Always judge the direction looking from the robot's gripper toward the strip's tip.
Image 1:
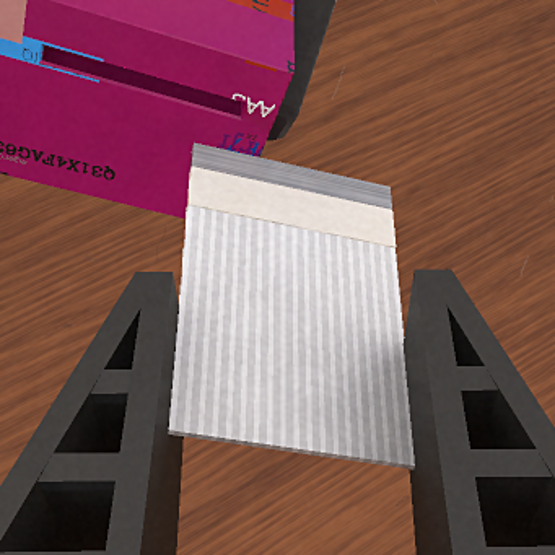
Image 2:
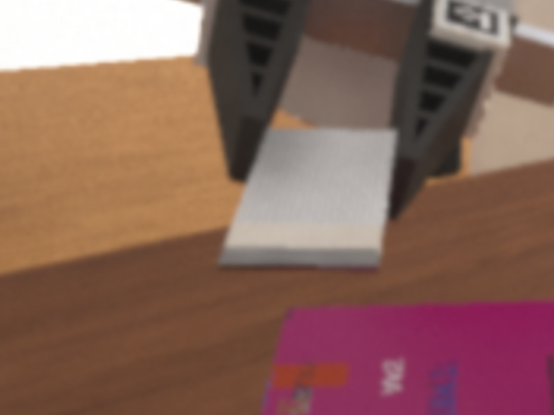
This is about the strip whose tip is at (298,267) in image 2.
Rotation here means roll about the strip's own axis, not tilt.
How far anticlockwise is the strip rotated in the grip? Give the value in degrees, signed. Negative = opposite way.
-16.5

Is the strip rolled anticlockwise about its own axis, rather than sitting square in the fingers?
No
